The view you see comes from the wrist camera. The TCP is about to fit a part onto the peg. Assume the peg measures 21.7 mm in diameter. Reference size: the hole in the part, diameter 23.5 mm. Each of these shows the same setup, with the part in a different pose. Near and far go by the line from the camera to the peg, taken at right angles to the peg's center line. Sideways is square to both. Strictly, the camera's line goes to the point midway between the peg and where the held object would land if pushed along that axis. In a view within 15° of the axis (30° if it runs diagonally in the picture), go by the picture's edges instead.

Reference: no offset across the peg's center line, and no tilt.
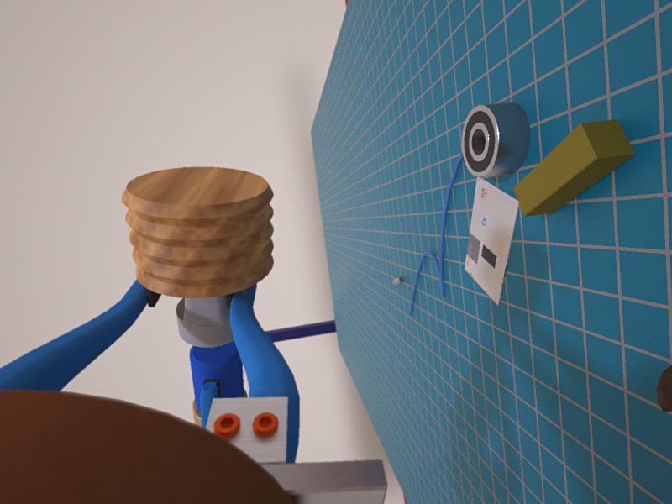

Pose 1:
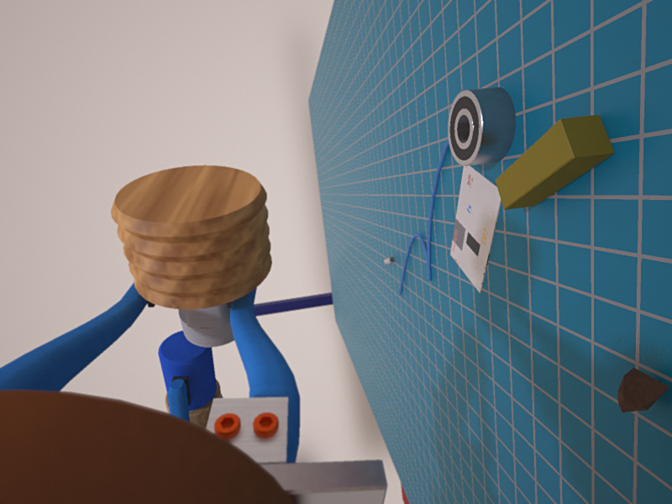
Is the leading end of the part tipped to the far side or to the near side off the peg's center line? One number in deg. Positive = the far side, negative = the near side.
+1
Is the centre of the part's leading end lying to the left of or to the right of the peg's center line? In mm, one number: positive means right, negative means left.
+14
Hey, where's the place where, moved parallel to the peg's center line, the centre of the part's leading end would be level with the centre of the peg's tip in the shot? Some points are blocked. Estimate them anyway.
[219, 343]
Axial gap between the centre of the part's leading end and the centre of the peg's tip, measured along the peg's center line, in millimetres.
12 mm

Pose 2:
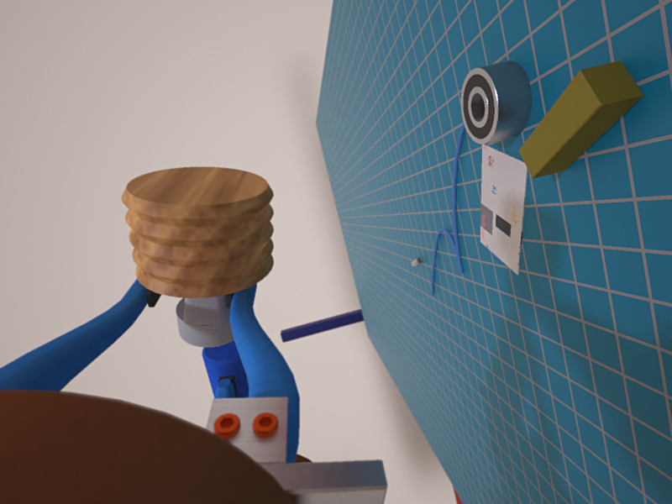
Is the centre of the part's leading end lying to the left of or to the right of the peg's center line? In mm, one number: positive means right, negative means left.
-3
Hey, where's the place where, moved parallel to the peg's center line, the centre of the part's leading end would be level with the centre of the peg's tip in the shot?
[219, 346]
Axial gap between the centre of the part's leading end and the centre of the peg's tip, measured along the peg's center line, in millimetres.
11 mm

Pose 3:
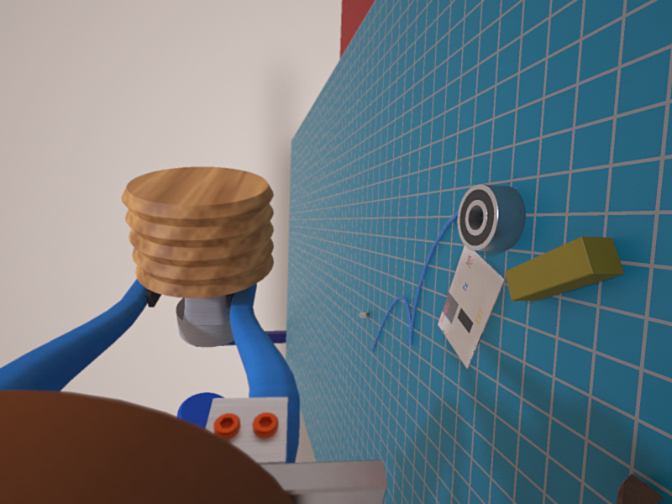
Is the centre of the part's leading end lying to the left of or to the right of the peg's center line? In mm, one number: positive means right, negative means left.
-2
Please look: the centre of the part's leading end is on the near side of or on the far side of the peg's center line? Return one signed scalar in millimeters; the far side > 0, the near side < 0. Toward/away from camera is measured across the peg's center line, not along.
+17
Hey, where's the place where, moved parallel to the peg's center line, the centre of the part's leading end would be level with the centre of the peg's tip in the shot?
[205, 379]
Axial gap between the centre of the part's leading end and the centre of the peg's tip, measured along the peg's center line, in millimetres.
30 mm

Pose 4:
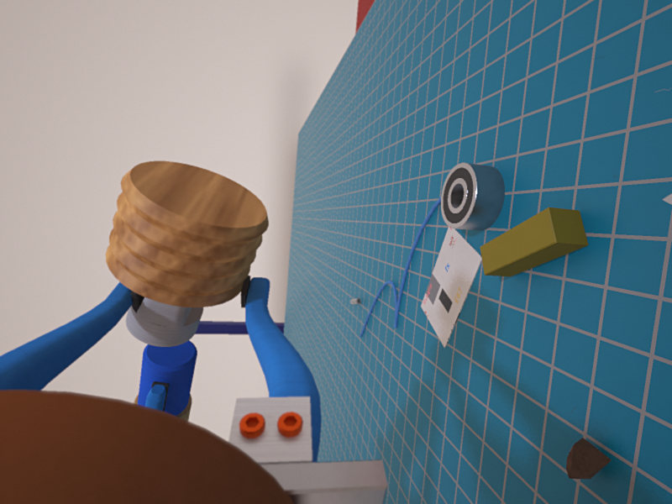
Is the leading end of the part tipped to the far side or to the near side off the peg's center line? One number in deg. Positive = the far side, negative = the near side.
+3
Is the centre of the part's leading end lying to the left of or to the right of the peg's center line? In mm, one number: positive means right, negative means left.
-5
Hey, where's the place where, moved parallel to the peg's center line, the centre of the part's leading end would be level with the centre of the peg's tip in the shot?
[159, 349]
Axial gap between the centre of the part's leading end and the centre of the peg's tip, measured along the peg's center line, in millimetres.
14 mm
